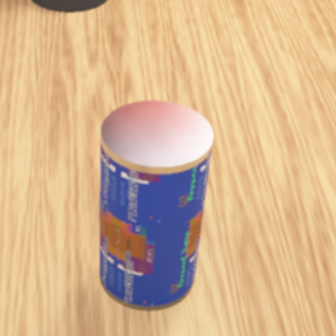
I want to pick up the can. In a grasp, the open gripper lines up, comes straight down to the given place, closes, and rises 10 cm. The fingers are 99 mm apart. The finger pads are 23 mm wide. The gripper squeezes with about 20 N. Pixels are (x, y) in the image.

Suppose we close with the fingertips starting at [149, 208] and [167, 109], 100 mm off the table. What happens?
It's held firmly, and lifts cleanly.
